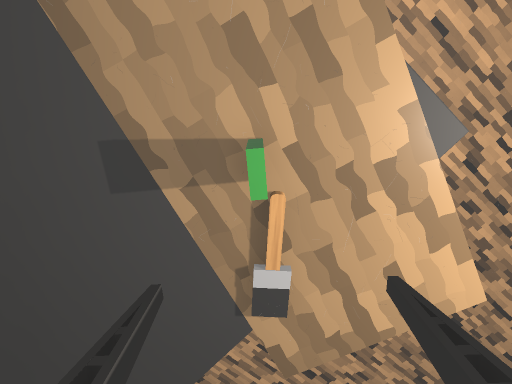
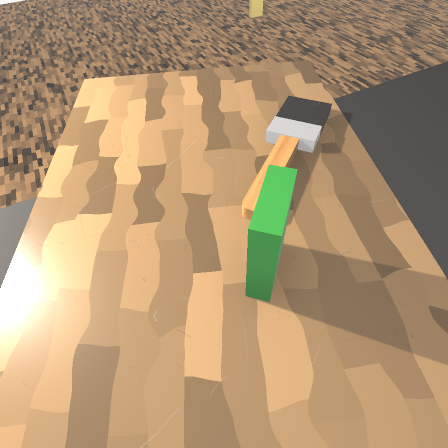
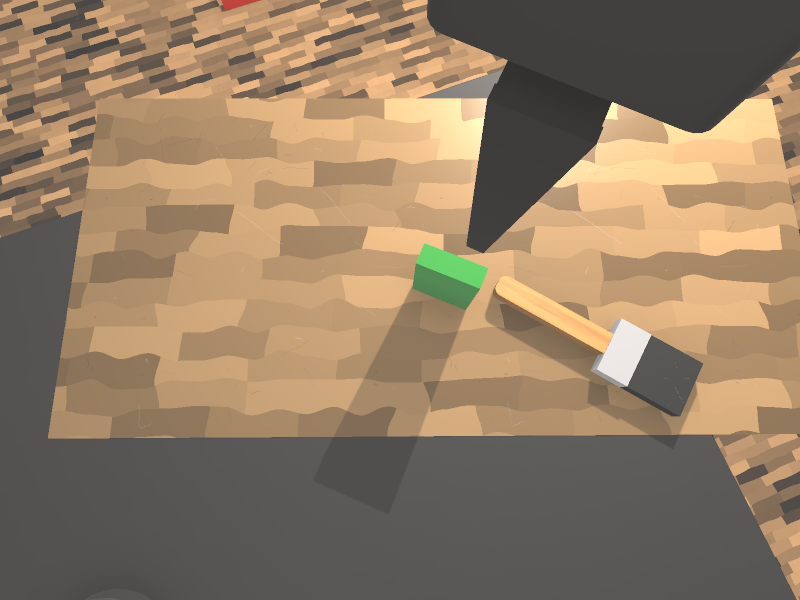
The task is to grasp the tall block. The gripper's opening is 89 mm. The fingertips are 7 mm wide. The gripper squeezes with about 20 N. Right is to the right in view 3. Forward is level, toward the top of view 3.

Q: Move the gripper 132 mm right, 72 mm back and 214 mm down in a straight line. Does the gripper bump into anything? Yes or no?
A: No
